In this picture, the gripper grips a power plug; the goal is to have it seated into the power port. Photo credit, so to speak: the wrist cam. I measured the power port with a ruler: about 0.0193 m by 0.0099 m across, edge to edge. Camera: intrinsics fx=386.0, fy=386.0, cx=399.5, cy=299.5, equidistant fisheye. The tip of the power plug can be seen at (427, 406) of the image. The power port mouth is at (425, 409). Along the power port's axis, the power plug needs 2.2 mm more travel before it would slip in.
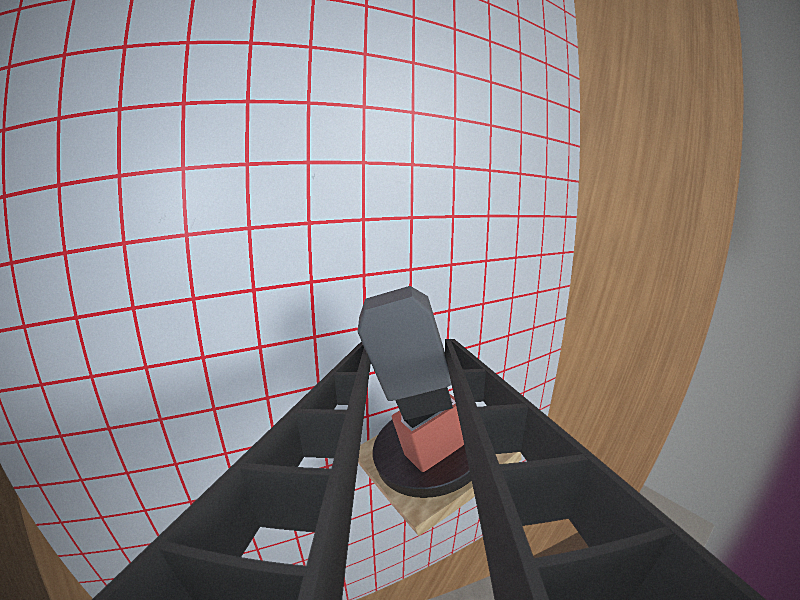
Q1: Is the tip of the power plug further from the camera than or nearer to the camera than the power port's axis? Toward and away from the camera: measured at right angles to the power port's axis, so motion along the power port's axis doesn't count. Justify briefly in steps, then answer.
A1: Tip at (427, 406), power port at (425, 409)
Gap along the axis ≈ 2.2 mm
Pushed straight in, it lands at (428, 410)
Its miss has a component of 2.0 px nearer to the camera
Scale that way ≈ 1.7 px/mm
Offset = 2.0 / 1.7 = 1.2 mm
=> Nearer
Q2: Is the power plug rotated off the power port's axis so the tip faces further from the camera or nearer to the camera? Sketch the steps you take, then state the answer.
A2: Tip at (427, 406)
30 mm back along its center line: (404, 344)
If it were straight, that would be at (410, 341)
The difference has a component of 1.4 px nearer to the camera
At about 1.52 px/mm, that's 1.4 / 1.52 = 0.9 mm
Its tail end leans asin(0.9 / 30) = 2° that way, so its tip points further from the camera
=> Further
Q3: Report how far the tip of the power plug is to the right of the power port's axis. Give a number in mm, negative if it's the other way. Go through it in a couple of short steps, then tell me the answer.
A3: Tip at (427, 406), power port at (425, 409)
Gap along the axis ≈ 2.2 mm
Pushed straight in, it lands at (428, 410)
Its miss has a component of 2.2 px to the right
Scale that way ≈ 2.6 px/mm
Offset = 2.2 / 2.6 = 0.8 mm
=> 0.8
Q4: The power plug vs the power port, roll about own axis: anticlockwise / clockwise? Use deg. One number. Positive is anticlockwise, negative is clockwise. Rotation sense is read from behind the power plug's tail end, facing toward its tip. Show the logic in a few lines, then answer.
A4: Across its tip, its midline runs from (403, 412) to (451, 400)
Matched to the power port, that would run from (407, 420) to (446, 392)
So it's rolled about 31° clockwise
=> -31
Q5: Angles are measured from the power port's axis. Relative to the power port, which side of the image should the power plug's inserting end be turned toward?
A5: Left
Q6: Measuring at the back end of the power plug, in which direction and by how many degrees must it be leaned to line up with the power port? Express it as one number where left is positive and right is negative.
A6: -4°
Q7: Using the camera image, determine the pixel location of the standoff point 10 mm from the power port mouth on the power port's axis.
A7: (420, 389)
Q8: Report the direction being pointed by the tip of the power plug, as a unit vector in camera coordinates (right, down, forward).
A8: [0.29, 0.85, 0.44]
